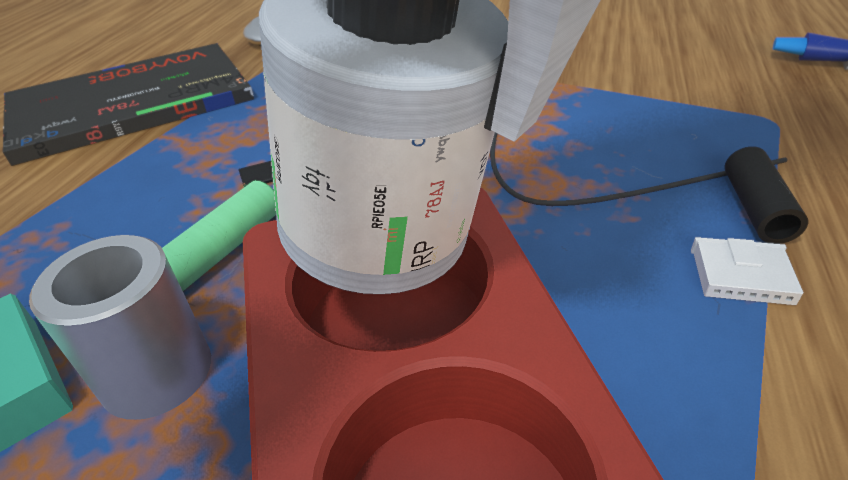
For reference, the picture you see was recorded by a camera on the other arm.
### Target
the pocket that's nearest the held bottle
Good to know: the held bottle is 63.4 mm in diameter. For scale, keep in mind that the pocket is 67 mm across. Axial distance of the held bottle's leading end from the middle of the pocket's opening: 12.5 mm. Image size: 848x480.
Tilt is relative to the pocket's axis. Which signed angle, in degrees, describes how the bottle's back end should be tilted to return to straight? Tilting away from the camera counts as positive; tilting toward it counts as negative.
+7°
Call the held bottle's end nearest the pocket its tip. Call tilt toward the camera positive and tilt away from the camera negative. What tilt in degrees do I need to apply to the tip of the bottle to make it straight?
+7°
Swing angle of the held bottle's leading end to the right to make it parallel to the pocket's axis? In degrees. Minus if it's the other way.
9
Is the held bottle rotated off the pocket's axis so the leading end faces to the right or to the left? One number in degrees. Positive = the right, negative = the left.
-9
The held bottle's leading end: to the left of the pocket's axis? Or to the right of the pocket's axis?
Left
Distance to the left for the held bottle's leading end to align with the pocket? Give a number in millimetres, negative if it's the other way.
-3
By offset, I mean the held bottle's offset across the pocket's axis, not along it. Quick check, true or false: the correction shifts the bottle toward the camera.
True
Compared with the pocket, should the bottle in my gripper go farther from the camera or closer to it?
It should go closer to the camera.
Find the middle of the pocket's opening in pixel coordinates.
(389, 267)
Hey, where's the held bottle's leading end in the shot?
(373, 223)
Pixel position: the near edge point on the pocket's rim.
(400, 344)
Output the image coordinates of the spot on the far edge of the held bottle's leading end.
(368, 168)
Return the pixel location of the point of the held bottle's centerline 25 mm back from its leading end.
(378, 166)
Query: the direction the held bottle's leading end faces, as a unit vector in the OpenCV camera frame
[-0.13, 0.69, 0.71]
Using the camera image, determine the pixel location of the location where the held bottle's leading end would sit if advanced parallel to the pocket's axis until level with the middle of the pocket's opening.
(377, 251)
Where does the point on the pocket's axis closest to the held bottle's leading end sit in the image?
(386, 240)
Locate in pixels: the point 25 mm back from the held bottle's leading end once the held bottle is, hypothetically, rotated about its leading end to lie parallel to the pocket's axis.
(365, 161)
